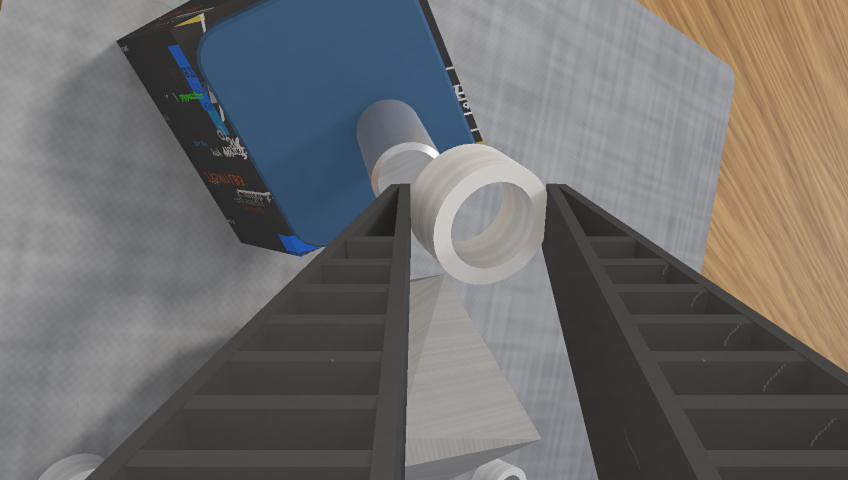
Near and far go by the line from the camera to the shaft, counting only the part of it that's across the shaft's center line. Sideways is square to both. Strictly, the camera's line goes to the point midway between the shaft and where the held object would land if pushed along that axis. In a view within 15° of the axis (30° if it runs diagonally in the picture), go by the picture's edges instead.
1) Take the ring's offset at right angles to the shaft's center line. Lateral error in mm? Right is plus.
7.2 mm
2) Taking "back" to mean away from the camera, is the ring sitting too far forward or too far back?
too far back
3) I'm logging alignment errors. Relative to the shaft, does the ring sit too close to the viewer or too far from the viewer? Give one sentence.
It sits too far from the viewer.
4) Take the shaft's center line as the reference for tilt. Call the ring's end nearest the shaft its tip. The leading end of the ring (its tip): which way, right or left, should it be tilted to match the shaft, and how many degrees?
Right, 12°
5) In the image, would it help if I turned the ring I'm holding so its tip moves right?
Yes
